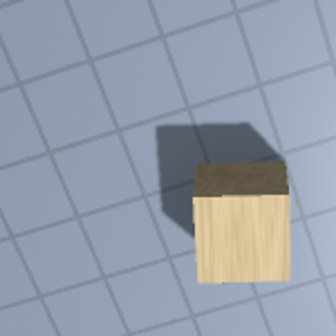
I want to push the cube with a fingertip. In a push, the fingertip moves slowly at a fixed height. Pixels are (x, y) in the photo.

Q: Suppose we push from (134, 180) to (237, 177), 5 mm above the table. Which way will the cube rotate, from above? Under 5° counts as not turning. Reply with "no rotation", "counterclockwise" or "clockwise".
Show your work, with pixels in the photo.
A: In the photo, it goes mostly right.
The center of mass is at (242, 221). Projected to the push's height, it's at (242, 209).
The push's line passes above the center of mass.
Pushing right, above the center of mass, turns it clockwise.
Answer: clockwise
